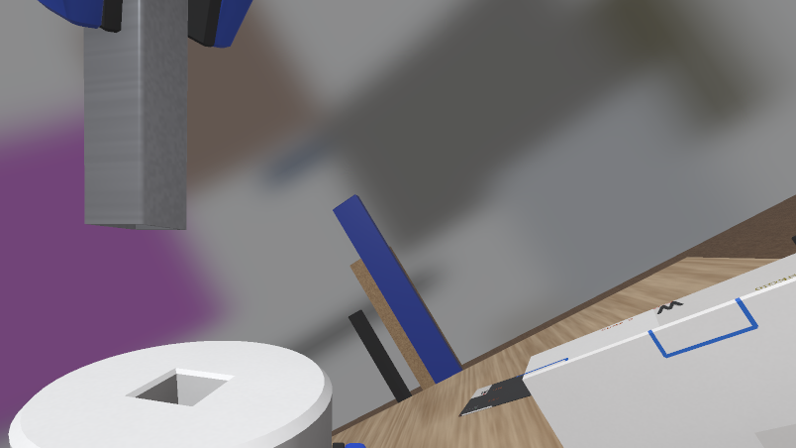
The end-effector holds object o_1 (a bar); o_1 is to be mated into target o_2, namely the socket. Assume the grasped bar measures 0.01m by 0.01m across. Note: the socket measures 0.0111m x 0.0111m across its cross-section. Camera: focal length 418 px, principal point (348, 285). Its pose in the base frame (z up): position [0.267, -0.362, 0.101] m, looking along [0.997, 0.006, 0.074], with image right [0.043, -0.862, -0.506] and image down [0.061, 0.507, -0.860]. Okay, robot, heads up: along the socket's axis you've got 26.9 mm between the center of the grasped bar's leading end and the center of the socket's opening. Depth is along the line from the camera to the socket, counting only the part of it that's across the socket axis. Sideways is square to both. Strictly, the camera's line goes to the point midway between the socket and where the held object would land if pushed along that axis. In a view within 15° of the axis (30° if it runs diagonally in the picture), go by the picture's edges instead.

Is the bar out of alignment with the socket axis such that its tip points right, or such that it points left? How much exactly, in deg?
Left, 4 degrees
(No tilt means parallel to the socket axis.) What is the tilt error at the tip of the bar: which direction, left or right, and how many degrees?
Left, 4°
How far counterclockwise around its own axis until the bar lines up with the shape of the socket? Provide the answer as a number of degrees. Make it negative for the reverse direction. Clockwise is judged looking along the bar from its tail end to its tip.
0
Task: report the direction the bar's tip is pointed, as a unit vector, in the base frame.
[0.11, 0.53, -0.84]
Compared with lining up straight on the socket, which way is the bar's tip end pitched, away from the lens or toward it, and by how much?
Toward the lens, 6°
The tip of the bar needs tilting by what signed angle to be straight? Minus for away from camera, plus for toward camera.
-6°
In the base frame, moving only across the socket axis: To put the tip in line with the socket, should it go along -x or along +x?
+x
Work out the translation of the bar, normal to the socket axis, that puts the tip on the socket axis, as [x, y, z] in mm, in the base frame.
[4.3, -3.4, -0.9]
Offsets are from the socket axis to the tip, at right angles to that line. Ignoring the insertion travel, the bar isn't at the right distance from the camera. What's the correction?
Move it farther from the camera.
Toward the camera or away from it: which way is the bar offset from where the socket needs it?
Toward
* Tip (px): (138, 227)
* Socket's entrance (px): (183, 385)
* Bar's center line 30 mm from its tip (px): (138, 19)
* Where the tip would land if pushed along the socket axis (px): (150, 395)
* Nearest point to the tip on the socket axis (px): (173, 226)
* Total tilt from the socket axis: 7 degrees
